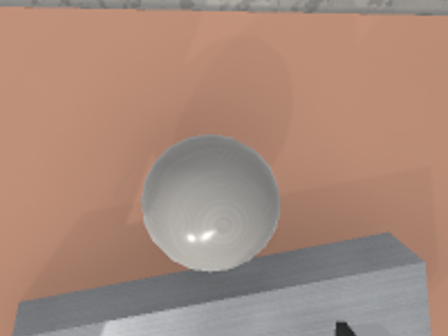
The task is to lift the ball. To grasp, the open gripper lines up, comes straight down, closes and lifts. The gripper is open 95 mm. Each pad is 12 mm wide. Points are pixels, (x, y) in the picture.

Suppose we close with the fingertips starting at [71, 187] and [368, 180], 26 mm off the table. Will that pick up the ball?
Yes.
